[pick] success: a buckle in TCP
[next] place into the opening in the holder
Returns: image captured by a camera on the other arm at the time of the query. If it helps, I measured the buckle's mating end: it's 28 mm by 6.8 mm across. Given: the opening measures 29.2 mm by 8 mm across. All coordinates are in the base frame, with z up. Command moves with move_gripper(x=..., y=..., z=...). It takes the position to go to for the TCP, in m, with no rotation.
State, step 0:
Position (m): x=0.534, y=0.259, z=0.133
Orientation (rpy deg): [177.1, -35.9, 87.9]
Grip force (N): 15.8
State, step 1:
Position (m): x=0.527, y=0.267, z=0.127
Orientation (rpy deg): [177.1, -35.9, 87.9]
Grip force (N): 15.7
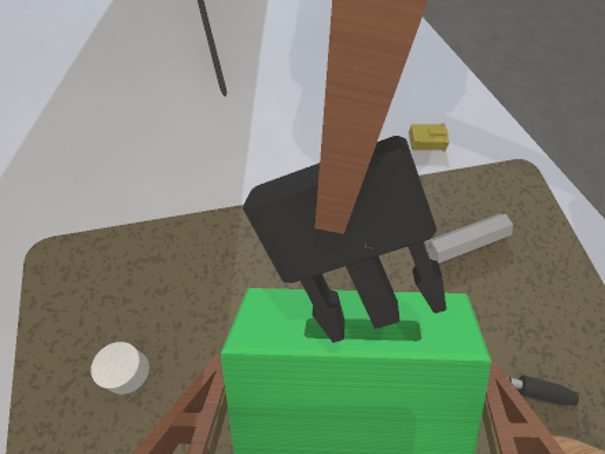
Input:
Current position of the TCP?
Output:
x=0.527, y=0.267, z=0.127
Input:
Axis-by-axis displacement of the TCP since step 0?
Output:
x=-0.007, y=0.008, z=-0.006
